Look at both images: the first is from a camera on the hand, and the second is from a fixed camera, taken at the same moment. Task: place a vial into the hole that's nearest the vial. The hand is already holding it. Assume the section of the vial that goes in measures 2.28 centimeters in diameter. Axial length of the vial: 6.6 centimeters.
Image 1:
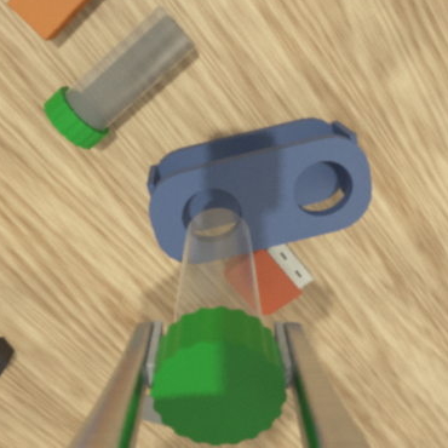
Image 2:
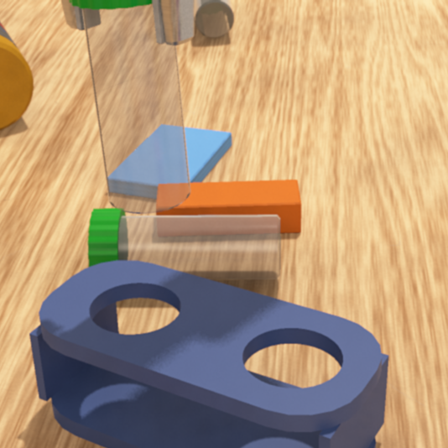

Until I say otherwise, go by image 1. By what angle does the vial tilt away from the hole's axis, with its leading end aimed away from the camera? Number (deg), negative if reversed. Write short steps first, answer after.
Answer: Leading end at x=217, y=235
50 mm back along its center line: x=218, y=338
If it were straight, that would be at x=234, y=340
The difference has a component of 3.6 px toward the camera
At about 3.26 px/mm, that's 3.6 / 3.26 = 1.1 mm
Its tail end leans asin(1.1 / 50) = 1° that way, so its leading end points away from the camera
Final answer: +1

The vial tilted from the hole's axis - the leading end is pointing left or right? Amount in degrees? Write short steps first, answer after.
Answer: Leading end at x=217, y=235
50 mm back along its center line: x=218, y=338
If it were straight, that would be at x=234, y=340
The difference has a component of 15.9 px left
At about 4.08 px/mm, that's 15.9 / 4.08 = 3.9 mm
Its tail end leans asin(3.9 / 50) = 4° that way, so its leading end points right
Final answer: Right, 4°

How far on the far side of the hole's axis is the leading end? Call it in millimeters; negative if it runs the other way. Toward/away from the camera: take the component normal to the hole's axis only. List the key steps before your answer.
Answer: Image 1: leading end at x=217, y=235, hole at x=212, y=216
Image 2: leading end at x=150, y=198, hole at x=135, y=307
Let g be the gap along the axis, d the offset away from image 1's camera, and s the offset to the right in image 1
s ≈ 1.1 mm
In image 1 it looks 7.2 mm out along the axis: 0.47 g + 0.88 d - 0.01 s = 7.2
In image 2 it looks 29.8 mm out along the axis: 0.83 g - 0.41 d - 0.37 s = 29.8
Solving: g = 32.0 mm, d = -8.9 mm
Final answer: -8.9
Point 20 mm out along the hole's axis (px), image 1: x=215, y=239
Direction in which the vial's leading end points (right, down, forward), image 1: [0.01, -0.30, 0.95]
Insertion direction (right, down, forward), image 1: [-0.07, -0.31, 0.95]
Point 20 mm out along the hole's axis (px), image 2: x=130, y=247
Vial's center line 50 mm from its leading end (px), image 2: x=128, y=18
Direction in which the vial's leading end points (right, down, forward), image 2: [0.10, 0.89, 0.45]
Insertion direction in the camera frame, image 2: [0.05, 0.86, 0.51]
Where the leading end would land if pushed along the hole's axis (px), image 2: x=156, y=294
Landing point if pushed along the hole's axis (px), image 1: x=211, y=197

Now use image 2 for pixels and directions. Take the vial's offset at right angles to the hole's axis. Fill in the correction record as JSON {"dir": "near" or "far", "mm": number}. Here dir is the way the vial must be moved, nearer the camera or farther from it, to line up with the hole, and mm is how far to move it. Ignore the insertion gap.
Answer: {"dir": "near", "mm": 5.9}

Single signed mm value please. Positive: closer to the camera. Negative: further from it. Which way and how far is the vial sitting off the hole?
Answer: -5.9
